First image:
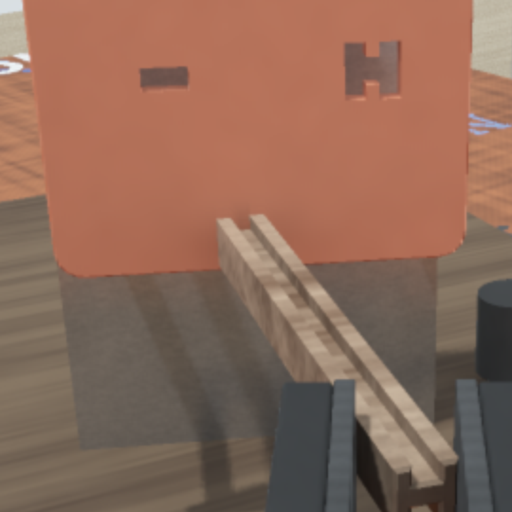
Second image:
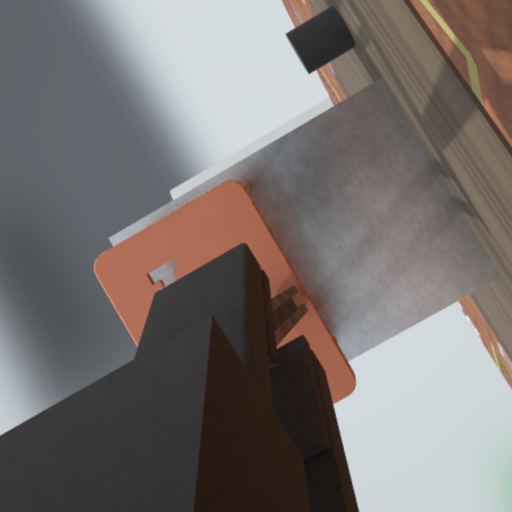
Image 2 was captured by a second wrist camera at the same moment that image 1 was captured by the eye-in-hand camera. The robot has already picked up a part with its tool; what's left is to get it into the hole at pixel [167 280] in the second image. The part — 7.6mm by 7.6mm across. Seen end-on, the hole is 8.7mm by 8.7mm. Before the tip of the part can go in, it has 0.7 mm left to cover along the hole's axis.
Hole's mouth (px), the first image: (372, 71)
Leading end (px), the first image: (240, 238)
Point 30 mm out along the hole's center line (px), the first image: (407, 125)
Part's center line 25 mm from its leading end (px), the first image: (282, 296)
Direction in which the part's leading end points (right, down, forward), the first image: [-0.32, -0.47, 0.82]
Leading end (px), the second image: (289, 304)
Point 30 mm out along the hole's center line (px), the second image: (144, 307)
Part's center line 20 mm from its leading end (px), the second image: (280, 311)
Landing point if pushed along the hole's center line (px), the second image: (289, 303)
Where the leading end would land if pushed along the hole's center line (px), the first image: (240, 237)
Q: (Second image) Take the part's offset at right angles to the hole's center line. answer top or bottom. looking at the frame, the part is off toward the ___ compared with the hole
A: bottom
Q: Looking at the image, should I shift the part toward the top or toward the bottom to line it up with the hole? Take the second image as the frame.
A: Shift it toward the top of the image.
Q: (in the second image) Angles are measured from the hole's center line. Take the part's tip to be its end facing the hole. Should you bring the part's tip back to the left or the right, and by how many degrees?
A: The left, 5°
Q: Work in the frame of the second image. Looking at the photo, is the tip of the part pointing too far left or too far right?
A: It's pointing too far right.
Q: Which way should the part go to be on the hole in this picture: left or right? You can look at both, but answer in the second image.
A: left
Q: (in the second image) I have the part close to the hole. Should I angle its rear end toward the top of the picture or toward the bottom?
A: Bottom
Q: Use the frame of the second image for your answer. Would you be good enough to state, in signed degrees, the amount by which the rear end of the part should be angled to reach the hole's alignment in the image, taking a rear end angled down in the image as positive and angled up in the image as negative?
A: +8°
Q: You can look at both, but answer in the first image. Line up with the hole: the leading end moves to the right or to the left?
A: Right
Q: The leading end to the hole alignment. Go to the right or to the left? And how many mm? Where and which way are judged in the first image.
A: 28 mm right
